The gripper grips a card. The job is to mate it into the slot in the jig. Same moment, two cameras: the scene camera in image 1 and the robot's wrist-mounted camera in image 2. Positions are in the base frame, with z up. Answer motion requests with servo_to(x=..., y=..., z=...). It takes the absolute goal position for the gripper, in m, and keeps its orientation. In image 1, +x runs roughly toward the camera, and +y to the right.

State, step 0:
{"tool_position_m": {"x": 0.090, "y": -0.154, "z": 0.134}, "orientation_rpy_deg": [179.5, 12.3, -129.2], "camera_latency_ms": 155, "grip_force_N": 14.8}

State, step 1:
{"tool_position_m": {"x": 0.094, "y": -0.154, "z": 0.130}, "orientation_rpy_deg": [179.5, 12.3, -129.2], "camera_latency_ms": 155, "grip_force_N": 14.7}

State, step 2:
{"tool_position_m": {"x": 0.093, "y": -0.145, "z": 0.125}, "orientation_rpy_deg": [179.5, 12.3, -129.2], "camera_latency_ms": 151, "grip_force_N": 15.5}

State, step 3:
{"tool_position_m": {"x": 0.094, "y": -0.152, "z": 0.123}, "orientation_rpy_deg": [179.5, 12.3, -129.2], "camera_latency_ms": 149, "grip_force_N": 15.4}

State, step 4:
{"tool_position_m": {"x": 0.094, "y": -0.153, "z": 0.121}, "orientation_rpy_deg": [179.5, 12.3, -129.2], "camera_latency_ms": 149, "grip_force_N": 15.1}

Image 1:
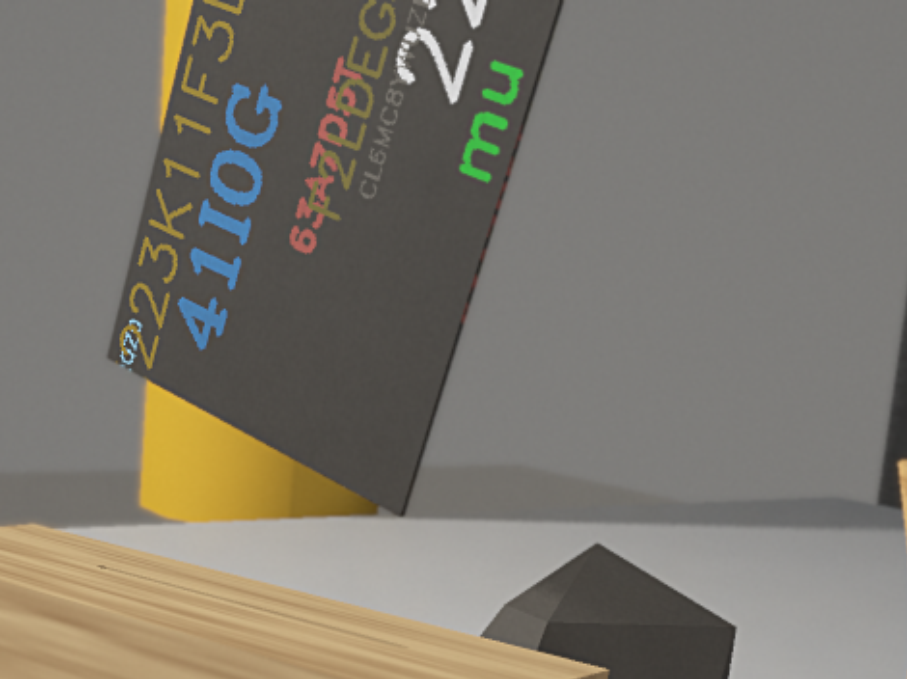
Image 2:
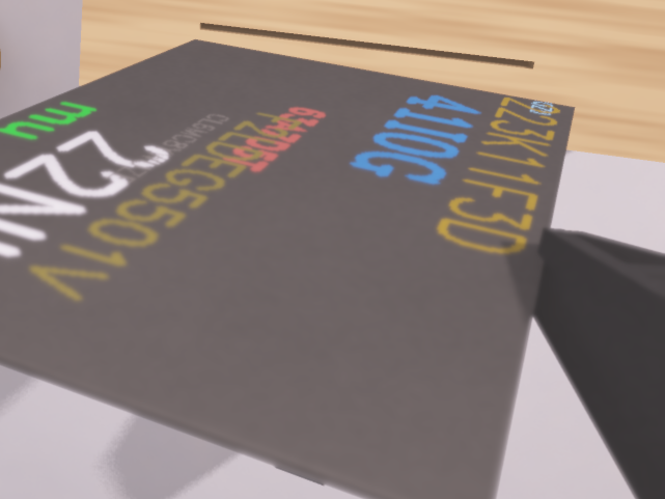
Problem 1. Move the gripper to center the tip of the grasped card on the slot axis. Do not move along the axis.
servo_to(x=0.094, y=-0.152, z=0.121)
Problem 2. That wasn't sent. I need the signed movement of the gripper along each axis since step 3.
{"x": 0.000, "y": -0.001, "z": -0.002}
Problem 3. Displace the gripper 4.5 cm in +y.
servo_to(x=0.094, y=-0.108, z=0.121)
